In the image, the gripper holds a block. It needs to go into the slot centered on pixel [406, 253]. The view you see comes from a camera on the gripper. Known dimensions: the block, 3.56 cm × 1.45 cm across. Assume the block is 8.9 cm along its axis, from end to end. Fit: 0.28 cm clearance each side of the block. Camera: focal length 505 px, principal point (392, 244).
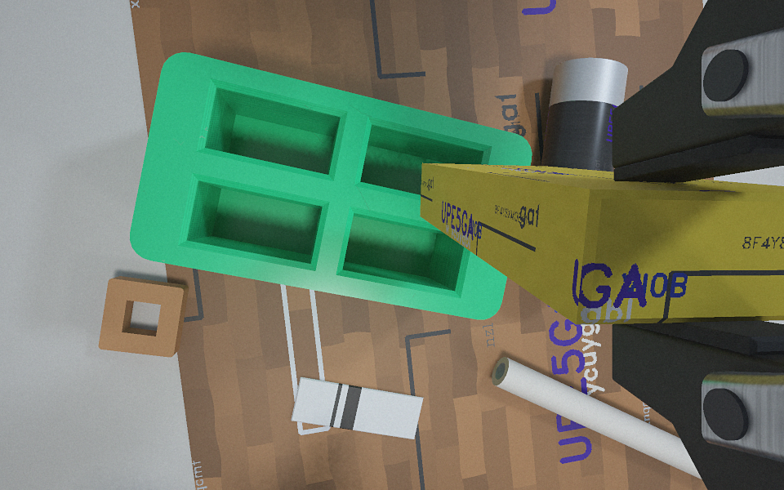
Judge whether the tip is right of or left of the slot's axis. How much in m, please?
right, 0.0147 m
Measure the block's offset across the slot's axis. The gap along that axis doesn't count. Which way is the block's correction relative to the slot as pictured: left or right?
Left
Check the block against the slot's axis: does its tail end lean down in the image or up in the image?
down
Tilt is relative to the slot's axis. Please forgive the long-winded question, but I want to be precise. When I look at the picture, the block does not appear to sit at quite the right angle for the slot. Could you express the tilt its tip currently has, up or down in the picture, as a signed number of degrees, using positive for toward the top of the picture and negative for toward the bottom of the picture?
+8°
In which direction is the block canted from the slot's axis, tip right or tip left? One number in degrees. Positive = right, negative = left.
1
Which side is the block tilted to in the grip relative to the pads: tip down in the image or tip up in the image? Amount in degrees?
up, 11°
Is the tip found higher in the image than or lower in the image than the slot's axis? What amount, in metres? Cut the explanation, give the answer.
higher, 0.0198 m
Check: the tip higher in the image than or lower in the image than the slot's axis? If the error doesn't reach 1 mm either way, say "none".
higher
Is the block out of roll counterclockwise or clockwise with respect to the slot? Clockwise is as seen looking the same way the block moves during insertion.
counterclockwise
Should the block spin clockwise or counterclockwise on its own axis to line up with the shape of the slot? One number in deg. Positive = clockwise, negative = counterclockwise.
11
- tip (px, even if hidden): (482, 190)
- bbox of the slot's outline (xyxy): [342, 212, 467, 291]
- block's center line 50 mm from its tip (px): (568, 213)
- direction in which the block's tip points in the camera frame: [-0.14, -0.19, 0.97]
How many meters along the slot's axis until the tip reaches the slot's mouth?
Unclear when looking along the axis: probably 0.0240 to 0.0430 m. A side view would settle it.
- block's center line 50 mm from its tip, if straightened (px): (575, 175)
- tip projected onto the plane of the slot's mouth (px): (447, 196)
